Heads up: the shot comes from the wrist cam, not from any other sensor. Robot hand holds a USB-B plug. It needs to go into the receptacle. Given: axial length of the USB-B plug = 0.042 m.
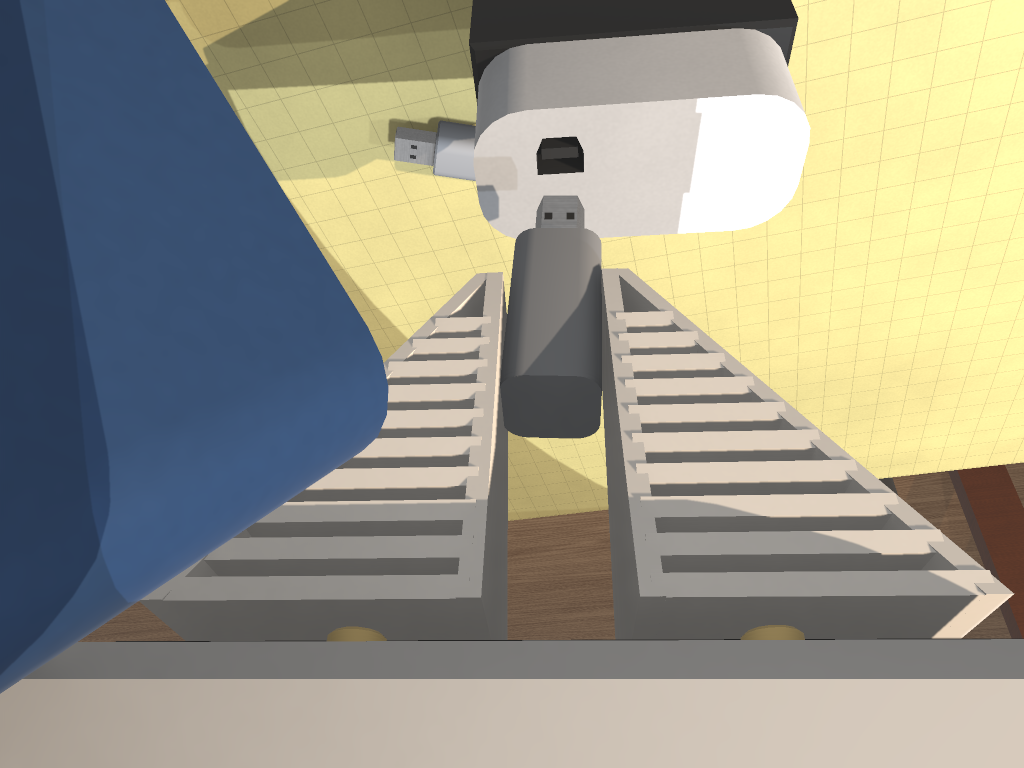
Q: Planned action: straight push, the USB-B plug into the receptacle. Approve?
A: No. Tilt the USB-B plug's tail end 3° right and 4° to the far side, pivoting on its tip. Move the USB-B plug 3 mm to the near side. Then guide it straight in.
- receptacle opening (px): [560, 155]
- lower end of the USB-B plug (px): [560, 212]
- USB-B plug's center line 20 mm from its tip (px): [556, 293]
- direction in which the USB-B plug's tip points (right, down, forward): [0.08, -0.76, 0.65]
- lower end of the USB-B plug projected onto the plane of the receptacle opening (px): [559, 168]
